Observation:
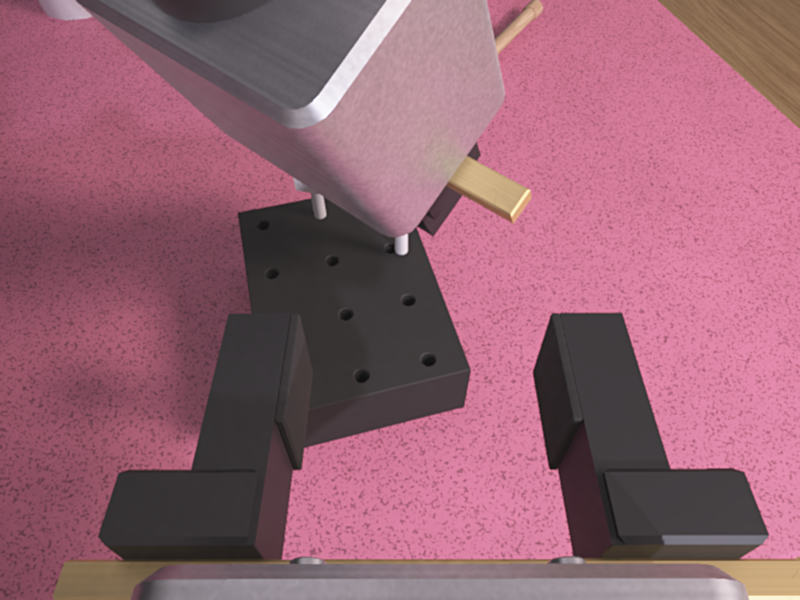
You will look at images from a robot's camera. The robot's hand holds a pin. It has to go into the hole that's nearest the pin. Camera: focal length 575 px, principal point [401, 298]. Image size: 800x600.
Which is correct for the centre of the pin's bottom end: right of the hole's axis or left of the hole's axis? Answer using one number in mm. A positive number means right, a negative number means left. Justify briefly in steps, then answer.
Leading end at [401, 250], hole at [390, 248]
Gap along the axis ≈ 2.5 mm
Pushed straight in, it lands at [401, 254]
Its miss has a component of 10.5 px right
Scale that way ≈ 2.34 px/mm
Offset = 10.5 / 2.34 = 4.5 mm
Answer: 4.5
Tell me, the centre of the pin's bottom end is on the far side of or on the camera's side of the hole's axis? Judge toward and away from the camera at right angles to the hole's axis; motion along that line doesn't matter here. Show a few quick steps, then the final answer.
Leading end at [401, 250], hole at [390, 248]
Gap along the axis ≈ 2.5 mm
Pushed straight in, it lands at [401, 254]
Its miss has a component of 6.4 px towards the camera
Scale that way ≈ 1.79 px/mm
Offset = 6.4 / 1.79 = 3.6 mm
Answer: camera's side
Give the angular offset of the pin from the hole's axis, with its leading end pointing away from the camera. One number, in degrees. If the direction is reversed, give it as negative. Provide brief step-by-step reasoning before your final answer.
If it were straight, the pin would be seen about 40° from end-on
It's seen about 42° from end-on
Its top leans 42 - 40 = 2° away from the camera, so its leading end points towards the camera
Answer: -2
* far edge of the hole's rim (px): [390, 243]
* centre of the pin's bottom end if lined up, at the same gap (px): [390, 244]
